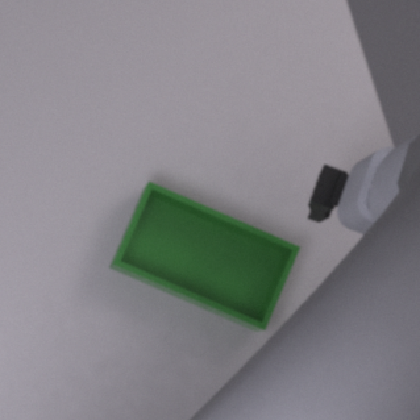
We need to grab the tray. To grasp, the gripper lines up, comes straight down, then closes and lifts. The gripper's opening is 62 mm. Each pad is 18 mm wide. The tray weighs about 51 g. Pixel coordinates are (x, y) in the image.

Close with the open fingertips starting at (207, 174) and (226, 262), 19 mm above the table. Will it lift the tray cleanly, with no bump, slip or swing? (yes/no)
yes
